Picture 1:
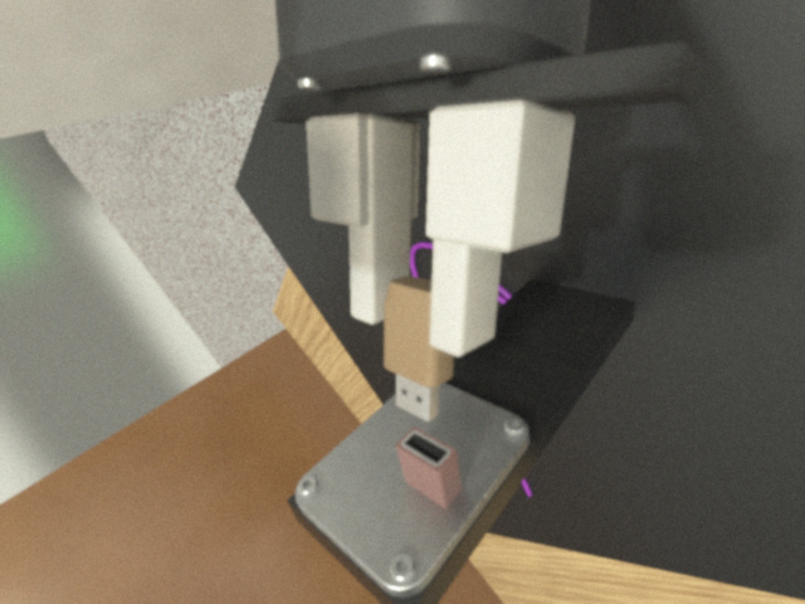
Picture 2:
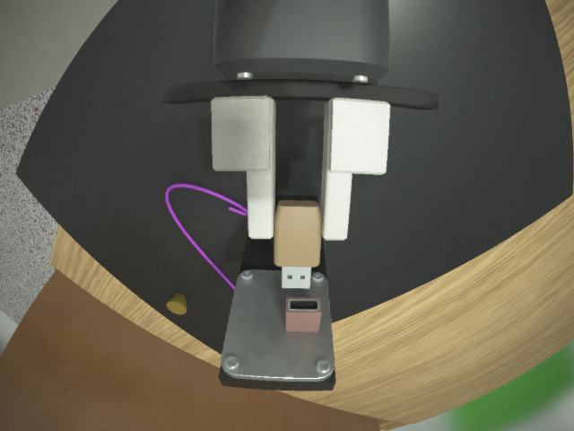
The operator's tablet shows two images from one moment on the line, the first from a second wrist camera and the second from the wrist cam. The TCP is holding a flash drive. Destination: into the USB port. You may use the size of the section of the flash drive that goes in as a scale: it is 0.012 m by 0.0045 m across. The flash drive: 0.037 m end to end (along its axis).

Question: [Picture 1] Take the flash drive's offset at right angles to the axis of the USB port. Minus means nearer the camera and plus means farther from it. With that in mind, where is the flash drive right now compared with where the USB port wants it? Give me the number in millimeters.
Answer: +4.9 mm
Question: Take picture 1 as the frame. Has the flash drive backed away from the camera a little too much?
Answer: Yes
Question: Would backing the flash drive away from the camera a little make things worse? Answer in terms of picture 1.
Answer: Yes
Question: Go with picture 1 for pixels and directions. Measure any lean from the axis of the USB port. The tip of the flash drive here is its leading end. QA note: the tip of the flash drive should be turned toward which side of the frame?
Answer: Right
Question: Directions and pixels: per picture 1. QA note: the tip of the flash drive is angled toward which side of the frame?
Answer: Left
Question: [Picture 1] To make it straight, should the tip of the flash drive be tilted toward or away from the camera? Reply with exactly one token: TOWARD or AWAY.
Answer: AWAY
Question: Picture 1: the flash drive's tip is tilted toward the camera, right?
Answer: yes
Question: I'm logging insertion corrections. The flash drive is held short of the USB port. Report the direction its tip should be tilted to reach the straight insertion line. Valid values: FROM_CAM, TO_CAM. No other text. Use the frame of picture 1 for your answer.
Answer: FROM_CAM
